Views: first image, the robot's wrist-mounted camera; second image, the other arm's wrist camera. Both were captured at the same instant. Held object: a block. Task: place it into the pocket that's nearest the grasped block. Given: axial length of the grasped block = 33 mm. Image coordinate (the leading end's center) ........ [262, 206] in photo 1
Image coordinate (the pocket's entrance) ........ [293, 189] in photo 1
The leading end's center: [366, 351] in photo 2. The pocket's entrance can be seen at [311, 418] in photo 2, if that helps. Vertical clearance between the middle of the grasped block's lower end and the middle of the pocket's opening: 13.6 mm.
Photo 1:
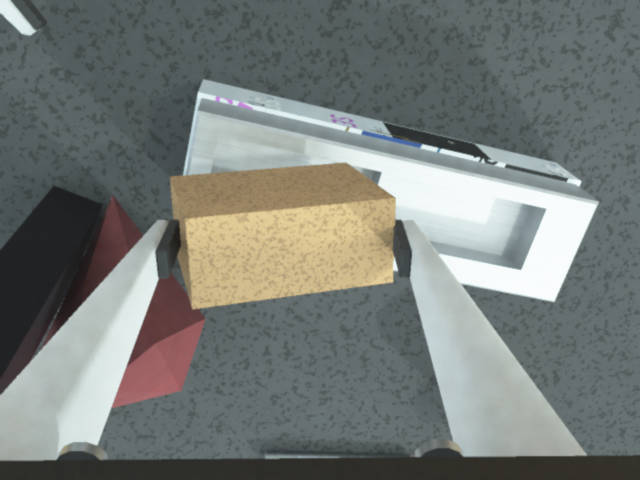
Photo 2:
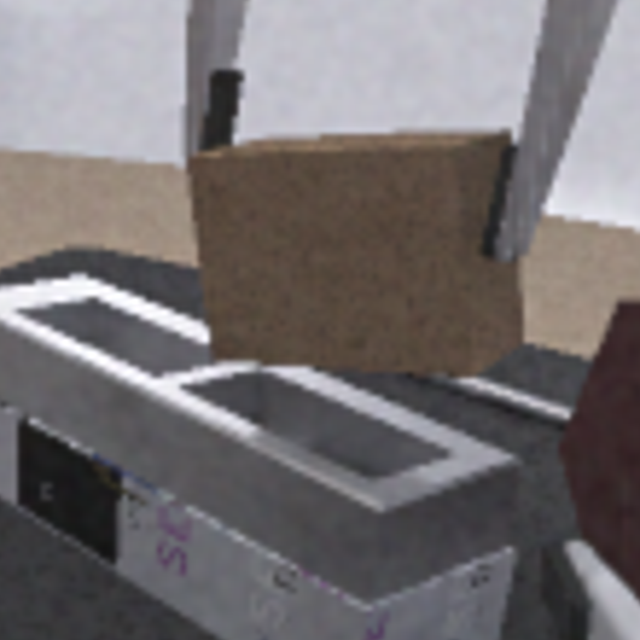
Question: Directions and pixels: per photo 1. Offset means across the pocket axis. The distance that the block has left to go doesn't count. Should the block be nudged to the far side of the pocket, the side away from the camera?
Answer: Yes

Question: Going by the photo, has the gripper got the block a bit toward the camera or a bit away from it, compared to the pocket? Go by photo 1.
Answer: A bit toward the camera, 0.9 mm.

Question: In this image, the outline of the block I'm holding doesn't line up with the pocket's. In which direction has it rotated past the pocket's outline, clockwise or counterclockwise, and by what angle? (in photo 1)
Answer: Counterclockwise, 14°.

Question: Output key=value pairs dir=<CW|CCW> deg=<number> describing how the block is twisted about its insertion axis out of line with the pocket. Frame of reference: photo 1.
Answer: dir=CCW deg=14

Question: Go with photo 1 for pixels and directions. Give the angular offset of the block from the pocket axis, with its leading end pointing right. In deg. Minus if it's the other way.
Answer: -12

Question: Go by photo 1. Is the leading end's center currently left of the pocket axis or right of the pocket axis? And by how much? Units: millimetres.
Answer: left, 8.3 mm

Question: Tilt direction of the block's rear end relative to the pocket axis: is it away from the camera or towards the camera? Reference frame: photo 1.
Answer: towards

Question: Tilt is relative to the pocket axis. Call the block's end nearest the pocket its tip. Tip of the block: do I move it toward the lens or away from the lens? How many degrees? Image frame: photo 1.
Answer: Toward the lens, 3°
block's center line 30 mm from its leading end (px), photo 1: [293, 248]
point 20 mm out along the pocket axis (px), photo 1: [297, 216]
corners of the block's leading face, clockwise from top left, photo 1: [169, 176], [345, 162], [345, 234], [176, 252]
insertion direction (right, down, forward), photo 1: [-0.09, -0.41, 0.91]
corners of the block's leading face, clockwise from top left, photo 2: [212, 362], [278, 330], [525, 342], [472, 378]
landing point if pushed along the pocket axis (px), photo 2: [355, 433]
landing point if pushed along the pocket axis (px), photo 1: [262, 188]
